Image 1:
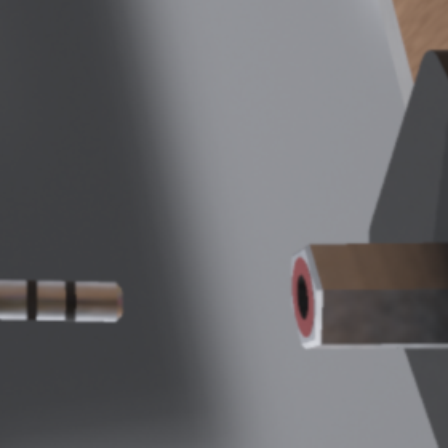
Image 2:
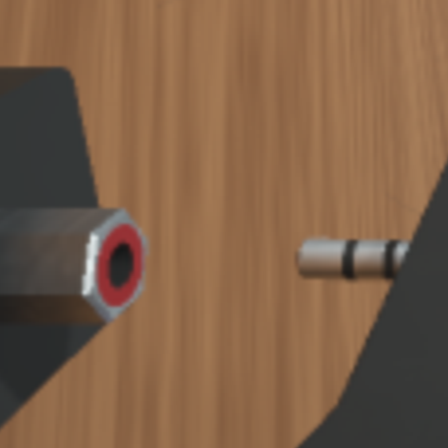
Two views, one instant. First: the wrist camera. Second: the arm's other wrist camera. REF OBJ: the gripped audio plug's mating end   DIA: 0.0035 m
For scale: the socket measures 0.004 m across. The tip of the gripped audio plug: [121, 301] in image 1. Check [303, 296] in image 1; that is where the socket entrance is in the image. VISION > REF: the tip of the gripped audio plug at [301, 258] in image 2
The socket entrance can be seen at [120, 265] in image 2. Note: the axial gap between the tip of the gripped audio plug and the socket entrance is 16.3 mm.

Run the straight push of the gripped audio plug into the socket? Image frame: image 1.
Yes. It's lined up and straight, so guide it straight in.

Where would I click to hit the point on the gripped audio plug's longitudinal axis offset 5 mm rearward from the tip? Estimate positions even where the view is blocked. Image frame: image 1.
[66, 300]

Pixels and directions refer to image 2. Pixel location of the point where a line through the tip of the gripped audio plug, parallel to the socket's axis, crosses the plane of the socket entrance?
[119, 259]

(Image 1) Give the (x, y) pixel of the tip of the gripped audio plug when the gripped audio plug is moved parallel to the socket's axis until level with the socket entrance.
[302, 300]
